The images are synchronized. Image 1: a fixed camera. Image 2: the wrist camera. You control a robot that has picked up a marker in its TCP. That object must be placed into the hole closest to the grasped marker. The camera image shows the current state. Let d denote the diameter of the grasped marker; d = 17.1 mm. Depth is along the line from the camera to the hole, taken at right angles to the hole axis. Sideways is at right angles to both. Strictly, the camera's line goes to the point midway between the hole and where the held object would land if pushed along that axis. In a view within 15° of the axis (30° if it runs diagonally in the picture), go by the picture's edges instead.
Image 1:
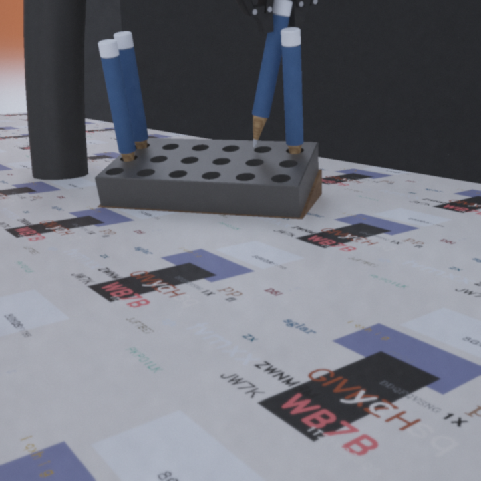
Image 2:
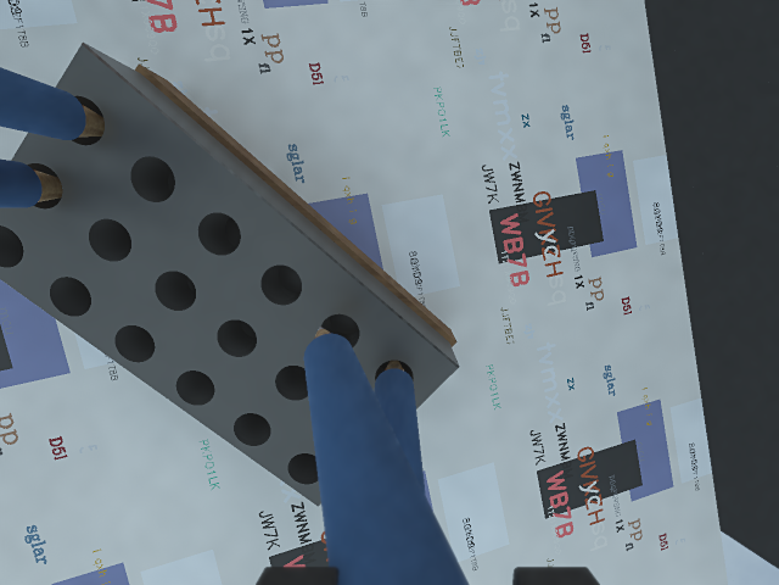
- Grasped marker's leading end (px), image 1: [254, 146]
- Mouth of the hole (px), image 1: [262, 149]
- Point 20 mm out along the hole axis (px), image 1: [261, 130]
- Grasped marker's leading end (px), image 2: [320, 328]
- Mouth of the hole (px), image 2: [339, 333]
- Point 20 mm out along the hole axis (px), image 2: [331, 350]
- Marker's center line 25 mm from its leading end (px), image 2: [327, 350]
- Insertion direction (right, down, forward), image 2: [0.00, -0.22, 0.97]
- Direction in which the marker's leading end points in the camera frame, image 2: [-0.29, -0.21, 0.93]
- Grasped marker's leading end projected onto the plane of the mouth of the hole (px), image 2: [322, 326]
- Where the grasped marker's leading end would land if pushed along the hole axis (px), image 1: [254, 150]
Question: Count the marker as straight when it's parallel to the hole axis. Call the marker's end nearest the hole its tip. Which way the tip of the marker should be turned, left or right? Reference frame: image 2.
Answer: It should be turned to the right.
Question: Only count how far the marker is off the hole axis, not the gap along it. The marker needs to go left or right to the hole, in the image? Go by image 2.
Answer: Right
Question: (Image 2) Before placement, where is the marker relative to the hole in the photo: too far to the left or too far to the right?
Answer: It's too far to the left.
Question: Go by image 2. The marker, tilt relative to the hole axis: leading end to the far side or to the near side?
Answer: Far side
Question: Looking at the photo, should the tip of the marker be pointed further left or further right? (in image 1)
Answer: It should be pointed further right.
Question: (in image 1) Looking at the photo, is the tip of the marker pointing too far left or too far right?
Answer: It's pointing too far left.
